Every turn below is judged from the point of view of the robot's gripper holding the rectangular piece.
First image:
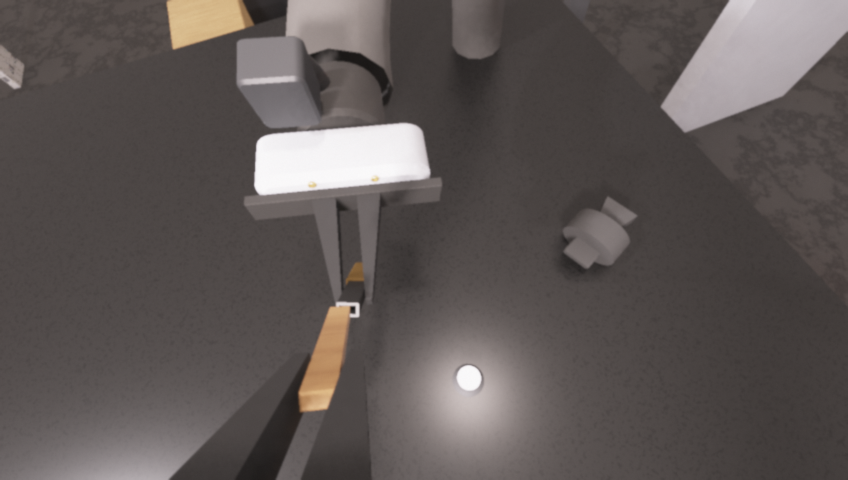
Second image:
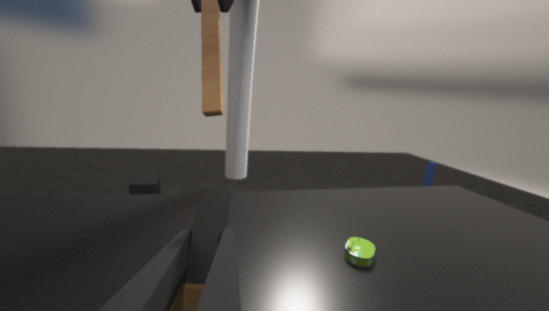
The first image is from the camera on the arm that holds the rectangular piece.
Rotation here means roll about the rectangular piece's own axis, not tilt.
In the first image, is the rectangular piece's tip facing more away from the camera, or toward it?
away

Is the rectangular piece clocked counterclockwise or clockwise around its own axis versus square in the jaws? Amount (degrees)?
0.6° counterclockwise
